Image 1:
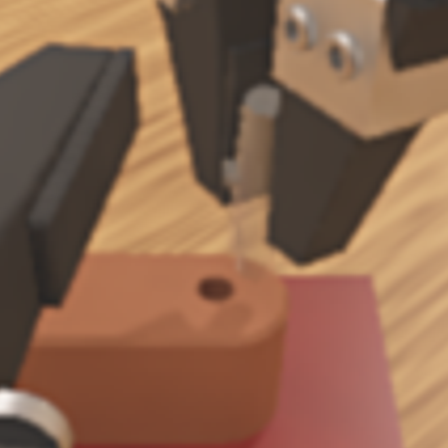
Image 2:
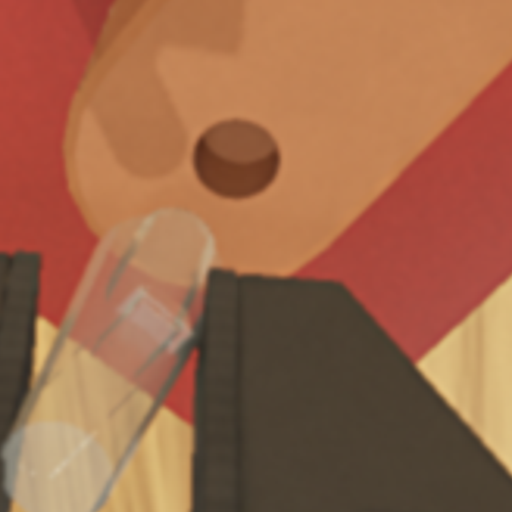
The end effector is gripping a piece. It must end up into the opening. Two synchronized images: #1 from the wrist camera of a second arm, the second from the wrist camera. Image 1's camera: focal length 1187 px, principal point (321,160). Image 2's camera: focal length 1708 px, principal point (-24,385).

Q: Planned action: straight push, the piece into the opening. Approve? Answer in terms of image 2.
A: No. Swing the piece's tail end 5 degrees right and 4 degrees away from the camera, pivoting on its tip. Shift the piece 3 mm right and 5 mm towards the camera. Then slide it straight in.
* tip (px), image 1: (254,268)
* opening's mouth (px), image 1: (215,289)
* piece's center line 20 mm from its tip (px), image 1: (261,170)
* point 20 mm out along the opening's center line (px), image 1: (222,183)
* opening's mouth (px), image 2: (236,159)
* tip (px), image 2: (175,243)
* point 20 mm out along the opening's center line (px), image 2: (211,298)
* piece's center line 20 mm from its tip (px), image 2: (110,368)
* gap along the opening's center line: 4 mm
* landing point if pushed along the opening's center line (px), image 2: (181,215)
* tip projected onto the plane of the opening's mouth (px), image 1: (252,290)
